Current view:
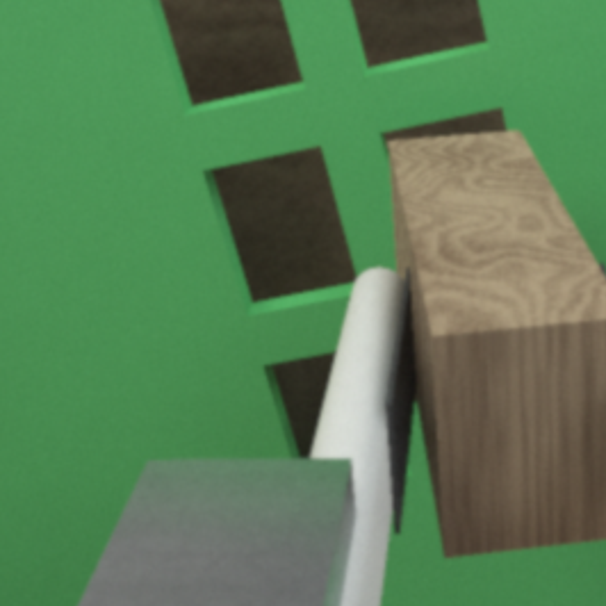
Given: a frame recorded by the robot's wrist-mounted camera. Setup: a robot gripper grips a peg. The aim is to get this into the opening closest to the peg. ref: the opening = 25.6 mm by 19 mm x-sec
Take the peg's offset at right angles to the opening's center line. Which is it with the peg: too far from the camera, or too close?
Too close to the camera, 1.4 mm.
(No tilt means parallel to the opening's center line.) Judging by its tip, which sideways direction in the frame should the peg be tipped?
Right
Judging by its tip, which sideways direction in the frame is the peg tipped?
Left
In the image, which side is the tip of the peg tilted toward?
Left
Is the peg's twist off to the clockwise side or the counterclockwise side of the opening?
clockwise
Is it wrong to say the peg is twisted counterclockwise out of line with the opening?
Yes
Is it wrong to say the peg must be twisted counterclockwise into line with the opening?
No
